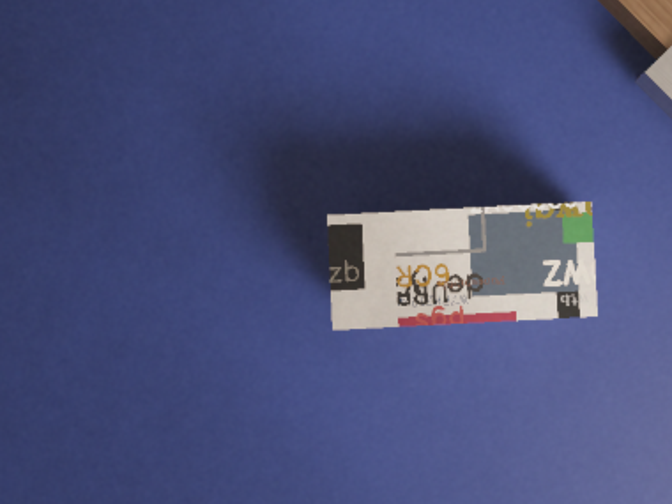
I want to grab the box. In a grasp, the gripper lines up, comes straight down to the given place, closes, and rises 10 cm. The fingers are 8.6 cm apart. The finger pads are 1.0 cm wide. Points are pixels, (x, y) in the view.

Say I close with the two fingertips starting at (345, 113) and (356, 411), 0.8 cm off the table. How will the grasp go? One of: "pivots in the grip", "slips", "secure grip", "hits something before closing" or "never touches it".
secure grip
